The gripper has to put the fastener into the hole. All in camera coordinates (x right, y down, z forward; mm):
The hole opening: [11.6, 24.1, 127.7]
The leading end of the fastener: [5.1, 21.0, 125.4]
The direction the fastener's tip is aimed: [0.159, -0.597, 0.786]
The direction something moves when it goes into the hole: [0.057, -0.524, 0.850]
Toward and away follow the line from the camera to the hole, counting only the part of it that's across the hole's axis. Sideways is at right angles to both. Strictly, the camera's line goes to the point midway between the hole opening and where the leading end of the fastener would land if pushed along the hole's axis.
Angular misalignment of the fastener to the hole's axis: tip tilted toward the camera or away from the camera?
toward
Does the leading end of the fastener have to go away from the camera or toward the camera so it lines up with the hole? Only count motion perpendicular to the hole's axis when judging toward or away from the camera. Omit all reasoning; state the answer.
away
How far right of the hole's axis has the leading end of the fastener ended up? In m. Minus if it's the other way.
-0.006
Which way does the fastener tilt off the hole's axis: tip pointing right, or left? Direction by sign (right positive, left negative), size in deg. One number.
+6.1
